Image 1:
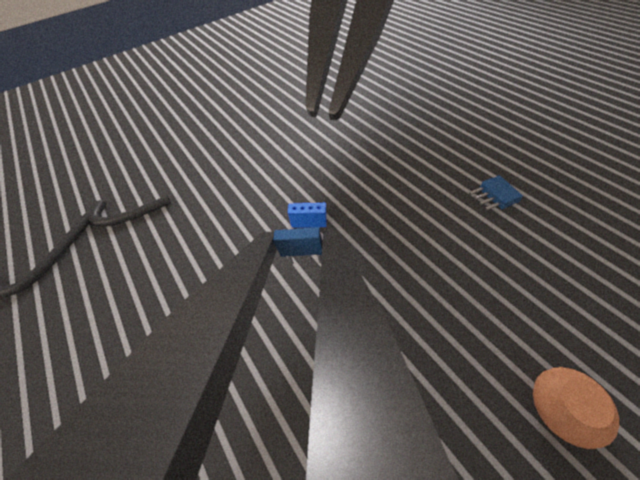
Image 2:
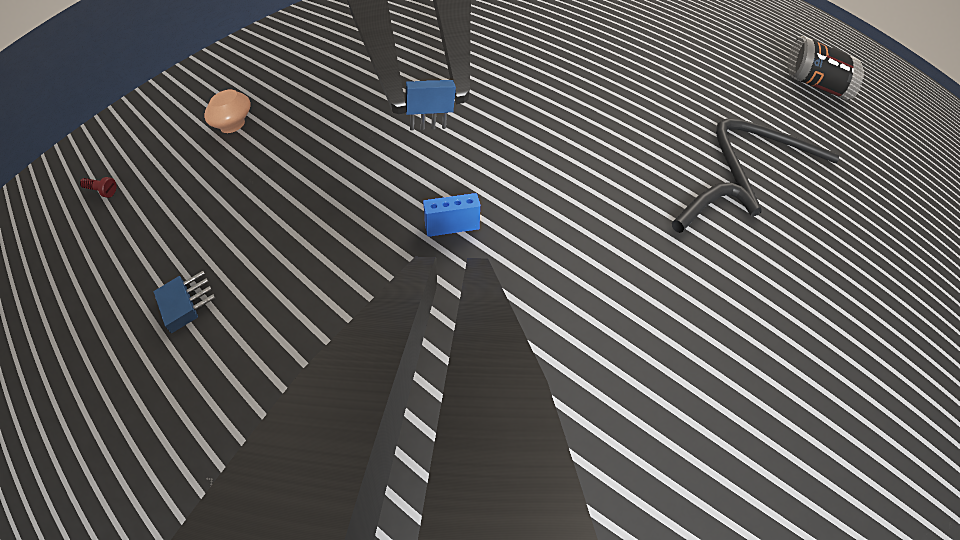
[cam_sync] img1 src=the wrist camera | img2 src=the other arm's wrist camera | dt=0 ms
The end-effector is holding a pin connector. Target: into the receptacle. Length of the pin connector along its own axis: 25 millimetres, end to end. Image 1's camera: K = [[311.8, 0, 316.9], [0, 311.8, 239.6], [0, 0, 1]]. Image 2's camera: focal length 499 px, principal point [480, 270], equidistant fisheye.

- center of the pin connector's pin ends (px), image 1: [306, 262]
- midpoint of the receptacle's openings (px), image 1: [306, 207]
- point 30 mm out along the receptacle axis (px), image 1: [300, 171]
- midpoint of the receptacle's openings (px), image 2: [451, 203]
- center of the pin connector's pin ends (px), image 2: [427, 128]
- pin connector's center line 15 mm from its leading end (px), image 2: [429, 102]
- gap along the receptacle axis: 6.7 mm
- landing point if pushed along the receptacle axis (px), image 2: [428, 139]
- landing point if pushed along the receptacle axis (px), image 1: [307, 269]
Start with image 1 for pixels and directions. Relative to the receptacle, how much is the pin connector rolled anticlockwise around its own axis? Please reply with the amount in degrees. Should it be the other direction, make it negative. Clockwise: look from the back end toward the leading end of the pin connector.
0
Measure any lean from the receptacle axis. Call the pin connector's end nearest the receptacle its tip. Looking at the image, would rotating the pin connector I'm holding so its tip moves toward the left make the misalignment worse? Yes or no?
No
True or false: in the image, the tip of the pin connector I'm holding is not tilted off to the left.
True
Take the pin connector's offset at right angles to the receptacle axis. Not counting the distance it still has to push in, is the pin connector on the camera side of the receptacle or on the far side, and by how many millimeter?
On the camera side, 44.1 mm.
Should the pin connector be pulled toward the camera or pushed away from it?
pushed
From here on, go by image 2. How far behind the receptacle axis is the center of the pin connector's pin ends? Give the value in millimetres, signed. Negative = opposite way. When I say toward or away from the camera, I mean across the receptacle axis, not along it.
43.4
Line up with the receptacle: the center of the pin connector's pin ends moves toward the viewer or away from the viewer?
toward
